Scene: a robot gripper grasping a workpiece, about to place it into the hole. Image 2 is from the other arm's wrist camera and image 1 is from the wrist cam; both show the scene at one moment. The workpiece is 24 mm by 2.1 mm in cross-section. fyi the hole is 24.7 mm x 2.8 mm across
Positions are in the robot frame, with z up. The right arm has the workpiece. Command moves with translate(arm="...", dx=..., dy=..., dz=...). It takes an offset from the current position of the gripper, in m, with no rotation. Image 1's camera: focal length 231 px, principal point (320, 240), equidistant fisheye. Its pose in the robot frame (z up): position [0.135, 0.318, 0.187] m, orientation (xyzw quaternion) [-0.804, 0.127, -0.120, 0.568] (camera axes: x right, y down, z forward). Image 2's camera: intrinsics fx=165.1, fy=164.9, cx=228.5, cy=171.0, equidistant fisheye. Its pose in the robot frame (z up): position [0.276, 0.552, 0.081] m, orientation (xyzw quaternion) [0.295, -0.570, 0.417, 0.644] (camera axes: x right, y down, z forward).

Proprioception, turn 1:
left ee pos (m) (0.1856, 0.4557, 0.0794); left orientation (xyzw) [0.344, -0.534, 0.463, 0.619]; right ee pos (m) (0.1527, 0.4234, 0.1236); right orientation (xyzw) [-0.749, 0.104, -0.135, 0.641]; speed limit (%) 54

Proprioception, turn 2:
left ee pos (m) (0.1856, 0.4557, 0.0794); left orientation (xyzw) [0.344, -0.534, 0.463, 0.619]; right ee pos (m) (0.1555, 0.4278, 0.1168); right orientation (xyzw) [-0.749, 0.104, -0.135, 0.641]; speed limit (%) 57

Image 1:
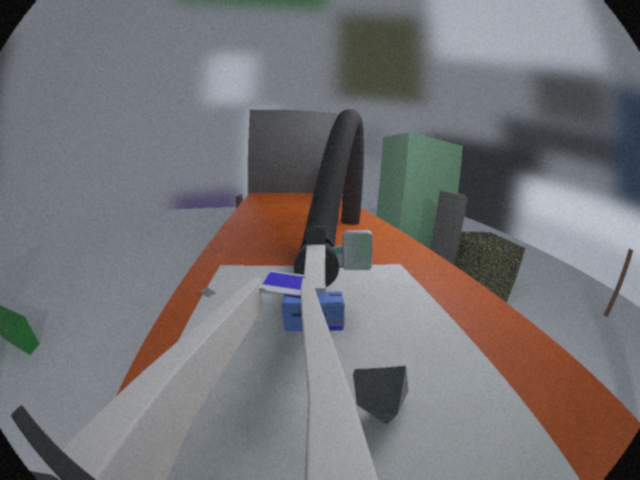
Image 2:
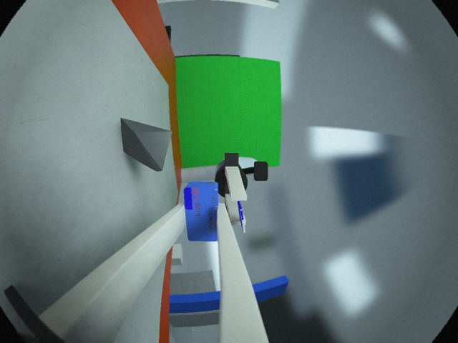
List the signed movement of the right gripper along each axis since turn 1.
(0.0028, 0.0044, -0.0068)

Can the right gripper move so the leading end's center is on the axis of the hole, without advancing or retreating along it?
translate(arm="right", dx=0.0126, dy=-0.0090, dz=-0.0300)
